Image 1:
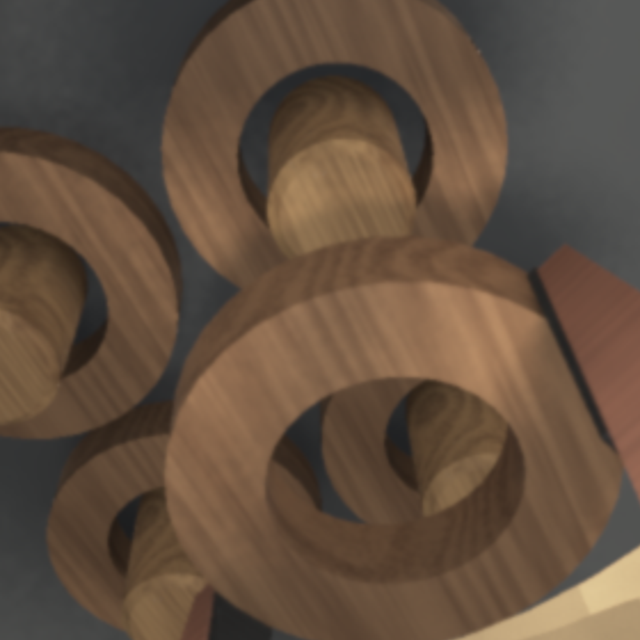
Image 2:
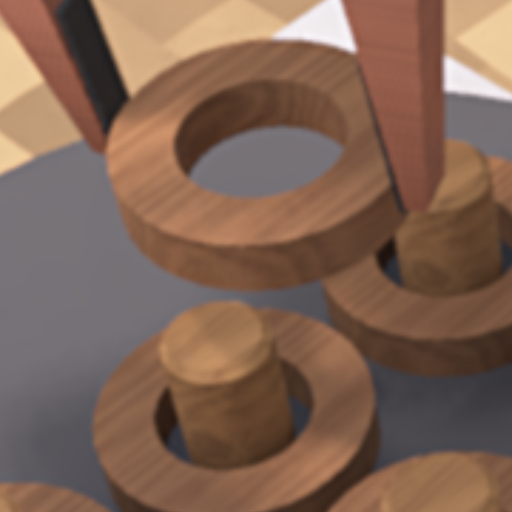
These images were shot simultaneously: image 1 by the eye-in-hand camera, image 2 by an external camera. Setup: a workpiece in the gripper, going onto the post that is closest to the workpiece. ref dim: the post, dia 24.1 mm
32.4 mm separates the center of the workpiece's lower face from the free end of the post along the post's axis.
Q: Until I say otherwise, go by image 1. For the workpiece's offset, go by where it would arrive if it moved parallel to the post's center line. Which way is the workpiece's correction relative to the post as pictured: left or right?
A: Left
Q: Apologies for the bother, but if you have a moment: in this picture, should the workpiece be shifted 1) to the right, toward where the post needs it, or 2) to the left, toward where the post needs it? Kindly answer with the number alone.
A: 2
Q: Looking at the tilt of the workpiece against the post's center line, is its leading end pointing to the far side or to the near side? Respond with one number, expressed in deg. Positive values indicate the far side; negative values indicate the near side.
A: 0
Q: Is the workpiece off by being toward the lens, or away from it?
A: Away from the lens, 20 mm.
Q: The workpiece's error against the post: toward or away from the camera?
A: Away
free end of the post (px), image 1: (342, 216)
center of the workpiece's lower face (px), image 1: (386, 431)
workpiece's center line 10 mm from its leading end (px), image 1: (393, 472)
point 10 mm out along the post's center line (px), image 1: (346, 243)
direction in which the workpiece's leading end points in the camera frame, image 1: [-0.05, -0.56, 0.83]
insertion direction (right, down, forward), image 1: [-0.05, -0.56, 0.83]
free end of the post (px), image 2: (214, 335)
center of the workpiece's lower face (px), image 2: (271, 184)
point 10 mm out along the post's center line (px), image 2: (206, 303)
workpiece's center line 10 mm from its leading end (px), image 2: (263, 149)
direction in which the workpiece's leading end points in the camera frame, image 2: [-0.01, 0.65, 0.76]
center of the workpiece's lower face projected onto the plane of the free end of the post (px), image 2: (294, 292)
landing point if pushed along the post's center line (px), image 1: (370, 322)
